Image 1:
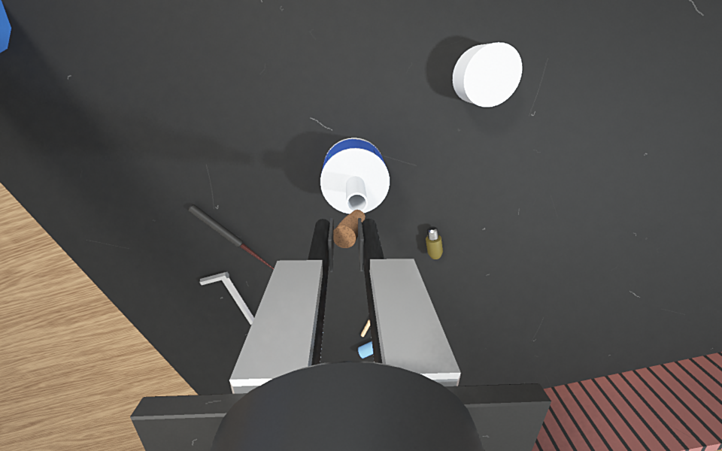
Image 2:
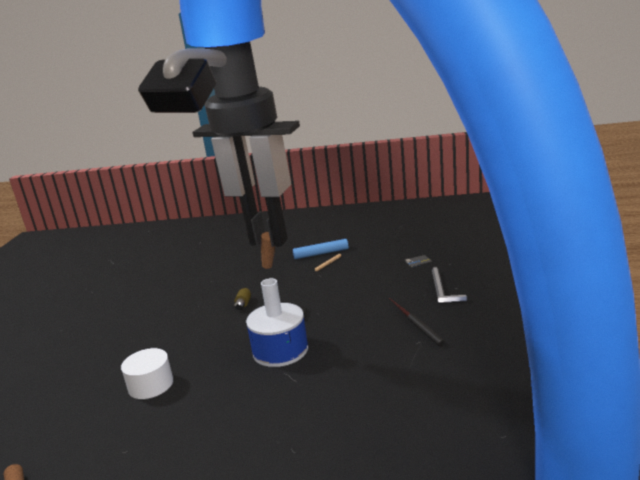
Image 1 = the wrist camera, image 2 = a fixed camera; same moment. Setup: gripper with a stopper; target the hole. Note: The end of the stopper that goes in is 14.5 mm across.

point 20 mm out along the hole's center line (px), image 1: [357, 214]
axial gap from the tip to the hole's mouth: 19 mm
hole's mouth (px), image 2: [268, 282]
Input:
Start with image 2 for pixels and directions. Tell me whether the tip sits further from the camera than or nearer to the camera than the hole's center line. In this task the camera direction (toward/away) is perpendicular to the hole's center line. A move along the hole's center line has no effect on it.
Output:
further
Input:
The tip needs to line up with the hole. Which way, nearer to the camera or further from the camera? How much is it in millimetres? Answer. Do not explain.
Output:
nearer, 2 mm
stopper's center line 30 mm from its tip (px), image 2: [268, 242]
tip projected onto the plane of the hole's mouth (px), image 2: [269, 281]
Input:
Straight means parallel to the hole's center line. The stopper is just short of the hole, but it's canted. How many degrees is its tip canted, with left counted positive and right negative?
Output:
+10°
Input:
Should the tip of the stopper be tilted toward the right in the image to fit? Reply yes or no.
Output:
yes
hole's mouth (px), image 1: [356, 203]
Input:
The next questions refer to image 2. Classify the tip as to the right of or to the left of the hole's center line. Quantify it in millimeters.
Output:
right, 1 mm
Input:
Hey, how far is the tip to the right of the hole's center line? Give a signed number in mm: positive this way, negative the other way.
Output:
1
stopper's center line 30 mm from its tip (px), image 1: [347, 231]
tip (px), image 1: [357, 216]
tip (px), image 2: [267, 265]
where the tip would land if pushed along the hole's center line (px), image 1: [356, 205]
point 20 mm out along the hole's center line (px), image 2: [266, 265]
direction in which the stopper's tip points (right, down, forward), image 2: [-0.10, 0.82, 0.56]
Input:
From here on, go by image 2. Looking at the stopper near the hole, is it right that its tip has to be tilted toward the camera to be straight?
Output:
Yes
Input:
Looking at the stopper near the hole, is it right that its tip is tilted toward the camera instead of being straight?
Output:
No
